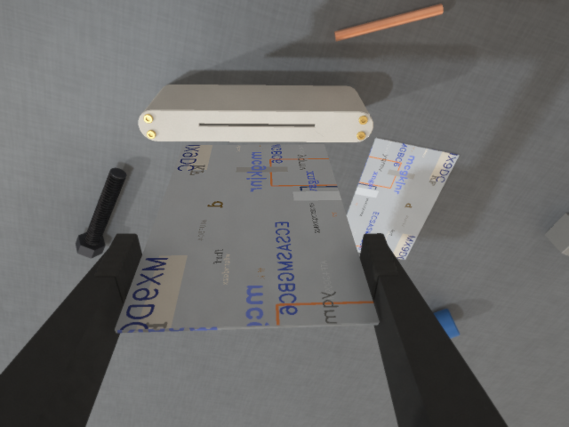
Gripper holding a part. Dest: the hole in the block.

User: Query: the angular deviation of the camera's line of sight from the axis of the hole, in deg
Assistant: 22°
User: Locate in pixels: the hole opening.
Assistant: (257, 125)
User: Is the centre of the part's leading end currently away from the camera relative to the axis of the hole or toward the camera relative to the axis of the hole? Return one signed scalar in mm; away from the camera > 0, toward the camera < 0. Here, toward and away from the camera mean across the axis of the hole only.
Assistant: -6.3
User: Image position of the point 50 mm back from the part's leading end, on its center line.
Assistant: (252, 223)
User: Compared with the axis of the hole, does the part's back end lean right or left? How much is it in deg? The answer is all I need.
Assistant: right, 2°
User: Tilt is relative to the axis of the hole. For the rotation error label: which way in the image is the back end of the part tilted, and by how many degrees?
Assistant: Right, 2°
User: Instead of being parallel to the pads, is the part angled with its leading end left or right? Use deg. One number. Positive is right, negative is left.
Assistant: -2
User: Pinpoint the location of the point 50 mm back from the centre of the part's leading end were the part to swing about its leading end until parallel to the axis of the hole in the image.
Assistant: (246, 220)
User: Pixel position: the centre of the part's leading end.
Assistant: (254, 145)
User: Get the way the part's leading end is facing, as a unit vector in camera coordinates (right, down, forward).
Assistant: [-0.05, -0.58, 0.82]
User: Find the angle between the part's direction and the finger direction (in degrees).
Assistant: 2°
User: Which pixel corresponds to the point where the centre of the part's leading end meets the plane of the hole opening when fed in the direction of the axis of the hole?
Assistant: (257, 112)
